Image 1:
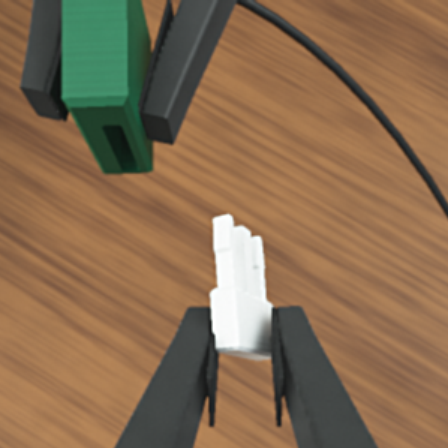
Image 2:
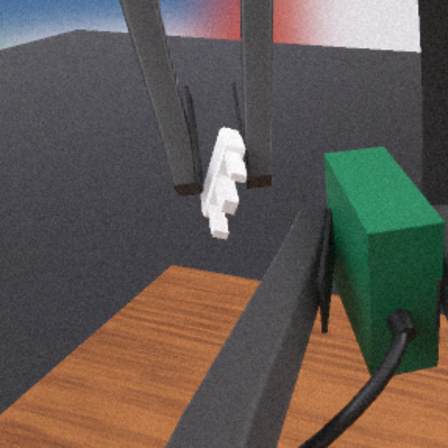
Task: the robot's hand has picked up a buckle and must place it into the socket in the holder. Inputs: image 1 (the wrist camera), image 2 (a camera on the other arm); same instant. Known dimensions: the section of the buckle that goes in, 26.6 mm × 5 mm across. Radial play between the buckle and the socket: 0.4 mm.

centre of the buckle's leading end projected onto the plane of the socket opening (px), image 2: (234, 245)
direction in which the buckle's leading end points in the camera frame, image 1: [-0.07, -0.99, 0.12]
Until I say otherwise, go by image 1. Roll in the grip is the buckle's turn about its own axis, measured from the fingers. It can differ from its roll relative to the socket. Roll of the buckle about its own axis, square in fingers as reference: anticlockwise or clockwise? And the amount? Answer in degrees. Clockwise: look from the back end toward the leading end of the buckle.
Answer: anticlockwise, 24°
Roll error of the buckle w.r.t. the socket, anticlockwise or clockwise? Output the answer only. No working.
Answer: anticlockwise
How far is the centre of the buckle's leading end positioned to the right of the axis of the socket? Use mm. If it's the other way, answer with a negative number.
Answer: +35
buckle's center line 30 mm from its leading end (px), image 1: (245, 326)
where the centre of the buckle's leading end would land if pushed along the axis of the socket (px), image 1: (235, 147)
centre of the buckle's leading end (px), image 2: (229, 206)
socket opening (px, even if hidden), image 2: (350, 224)
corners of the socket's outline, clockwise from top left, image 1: (100, 125), (121, 124), (139, 170), (122, 171)
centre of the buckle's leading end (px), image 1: (238, 229)
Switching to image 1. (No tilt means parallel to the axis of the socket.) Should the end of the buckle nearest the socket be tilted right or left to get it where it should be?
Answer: right
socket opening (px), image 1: (121, 149)
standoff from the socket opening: 26 mm
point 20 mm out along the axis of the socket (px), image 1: (122, 212)
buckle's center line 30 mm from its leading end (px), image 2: (221, 173)
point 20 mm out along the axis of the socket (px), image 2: (336, 196)
